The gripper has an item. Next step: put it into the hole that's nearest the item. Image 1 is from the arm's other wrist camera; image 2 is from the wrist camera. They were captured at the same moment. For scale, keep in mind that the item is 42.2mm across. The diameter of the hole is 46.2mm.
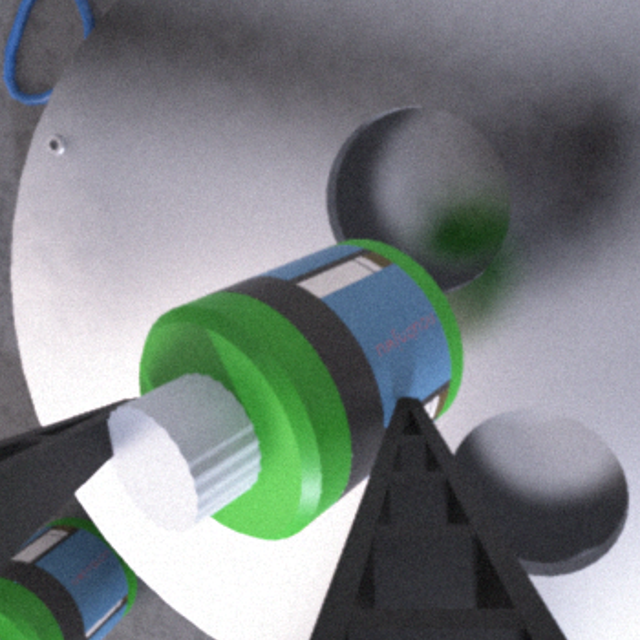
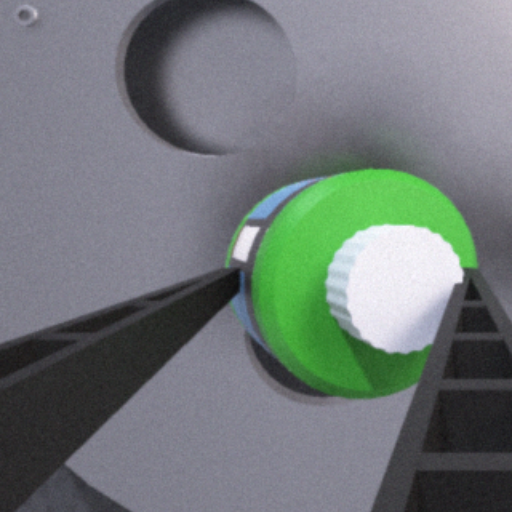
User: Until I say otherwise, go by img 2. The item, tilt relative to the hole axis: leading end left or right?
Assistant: Left

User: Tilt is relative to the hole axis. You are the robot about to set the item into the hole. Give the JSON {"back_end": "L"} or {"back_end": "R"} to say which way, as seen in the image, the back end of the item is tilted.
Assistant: {"back_end": "R"}
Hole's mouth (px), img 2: (329, 328)
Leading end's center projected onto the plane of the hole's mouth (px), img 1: (418, 301)
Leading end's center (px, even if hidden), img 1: (383, 333)
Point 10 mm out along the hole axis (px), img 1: (404, 209)
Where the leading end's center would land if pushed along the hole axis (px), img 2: (327, 245)

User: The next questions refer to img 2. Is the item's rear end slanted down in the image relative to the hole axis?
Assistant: No

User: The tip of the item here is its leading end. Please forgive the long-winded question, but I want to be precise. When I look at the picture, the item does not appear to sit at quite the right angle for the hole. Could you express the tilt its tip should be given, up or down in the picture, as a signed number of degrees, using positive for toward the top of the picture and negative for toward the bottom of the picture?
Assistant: +7°
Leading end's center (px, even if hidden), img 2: (317, 266)
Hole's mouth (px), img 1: (416, 204)
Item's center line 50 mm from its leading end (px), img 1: (186, 449)
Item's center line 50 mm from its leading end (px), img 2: (393, 285)

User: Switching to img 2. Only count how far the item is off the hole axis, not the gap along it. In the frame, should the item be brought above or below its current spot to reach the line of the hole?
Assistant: Below

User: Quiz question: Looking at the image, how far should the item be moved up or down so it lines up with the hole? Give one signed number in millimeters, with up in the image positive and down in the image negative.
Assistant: -24.3 mm

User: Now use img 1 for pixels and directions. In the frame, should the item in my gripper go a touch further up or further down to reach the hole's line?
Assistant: up

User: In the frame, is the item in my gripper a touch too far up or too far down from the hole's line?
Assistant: down
